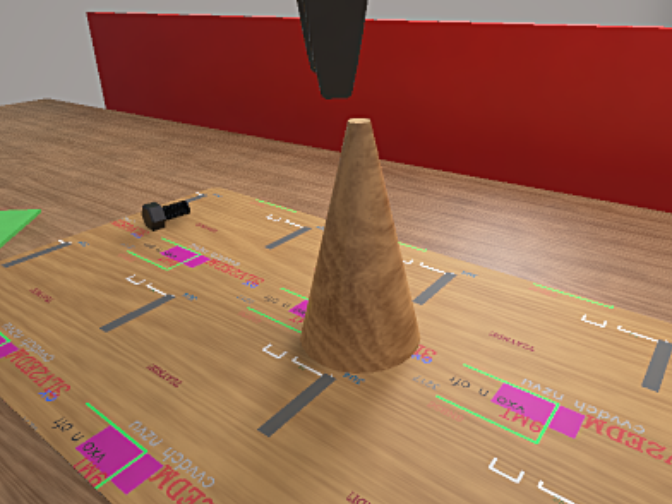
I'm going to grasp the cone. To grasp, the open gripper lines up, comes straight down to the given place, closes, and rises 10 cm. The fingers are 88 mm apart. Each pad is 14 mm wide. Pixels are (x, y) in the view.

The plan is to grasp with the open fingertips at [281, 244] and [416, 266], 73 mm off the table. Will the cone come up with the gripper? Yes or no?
No
